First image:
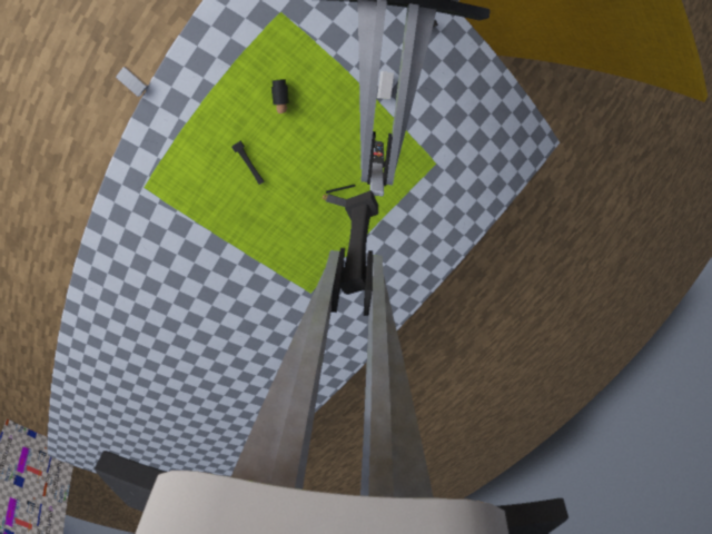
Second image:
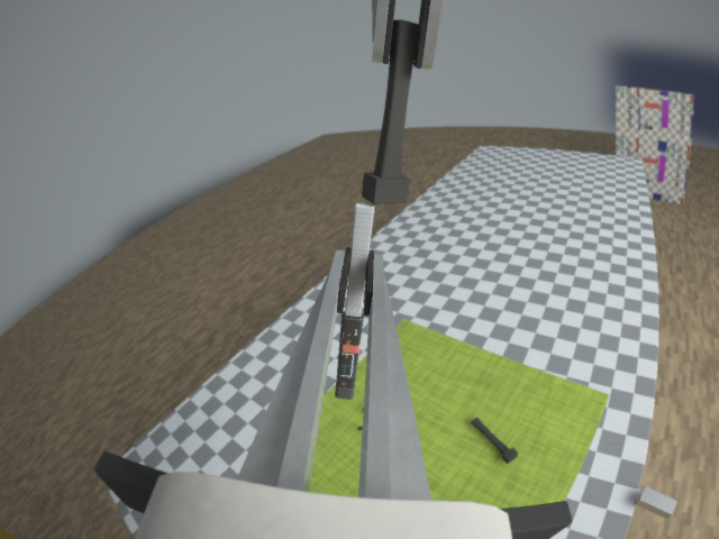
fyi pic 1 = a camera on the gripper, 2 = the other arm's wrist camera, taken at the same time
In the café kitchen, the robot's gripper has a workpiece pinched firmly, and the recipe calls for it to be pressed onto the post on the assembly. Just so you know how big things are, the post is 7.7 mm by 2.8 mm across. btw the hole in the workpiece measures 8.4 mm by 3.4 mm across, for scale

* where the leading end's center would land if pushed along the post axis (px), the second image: (383, 201)
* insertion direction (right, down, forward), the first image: [0.06, -0.55, 0.83]

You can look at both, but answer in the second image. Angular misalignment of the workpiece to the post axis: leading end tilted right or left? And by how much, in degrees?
0 degrees
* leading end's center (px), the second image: (383, 199)
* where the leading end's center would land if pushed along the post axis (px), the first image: (362, 201)

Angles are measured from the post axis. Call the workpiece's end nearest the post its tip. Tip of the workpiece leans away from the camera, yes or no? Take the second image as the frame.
No

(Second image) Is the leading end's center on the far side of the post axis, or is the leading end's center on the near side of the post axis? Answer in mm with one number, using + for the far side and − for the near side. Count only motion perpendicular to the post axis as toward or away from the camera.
+6.0

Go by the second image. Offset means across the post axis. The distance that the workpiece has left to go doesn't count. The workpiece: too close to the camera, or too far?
Too far
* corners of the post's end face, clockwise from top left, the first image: (371, 191), (382, 193), (382, 195), (370, 194)
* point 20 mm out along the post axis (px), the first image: (376, 208)
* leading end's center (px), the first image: (362, 202)
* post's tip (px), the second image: (364, 204)
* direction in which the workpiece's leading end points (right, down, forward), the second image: [-0.10, 0.89, 0.45]
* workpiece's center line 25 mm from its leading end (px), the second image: (391, 140)
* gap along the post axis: 0.9 mm

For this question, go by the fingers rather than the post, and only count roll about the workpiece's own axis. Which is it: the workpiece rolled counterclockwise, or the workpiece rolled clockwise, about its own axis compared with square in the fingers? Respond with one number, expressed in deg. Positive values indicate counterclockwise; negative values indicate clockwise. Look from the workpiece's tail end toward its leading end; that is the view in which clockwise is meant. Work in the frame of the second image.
+29

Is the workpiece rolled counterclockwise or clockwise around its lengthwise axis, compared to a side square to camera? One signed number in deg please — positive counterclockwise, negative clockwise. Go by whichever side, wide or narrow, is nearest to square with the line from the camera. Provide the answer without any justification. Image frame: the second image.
+32

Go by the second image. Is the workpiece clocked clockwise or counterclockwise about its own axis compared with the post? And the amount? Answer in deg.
29 degrees counterclockwise

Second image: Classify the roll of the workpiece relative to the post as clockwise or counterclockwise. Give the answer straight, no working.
counterclockwise
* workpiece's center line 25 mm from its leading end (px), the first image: (360, 225)
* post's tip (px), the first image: (376, 193)

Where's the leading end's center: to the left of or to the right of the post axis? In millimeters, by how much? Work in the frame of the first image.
7.8 mm left

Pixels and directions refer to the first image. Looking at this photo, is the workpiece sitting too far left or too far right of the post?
It's sitting too far left.
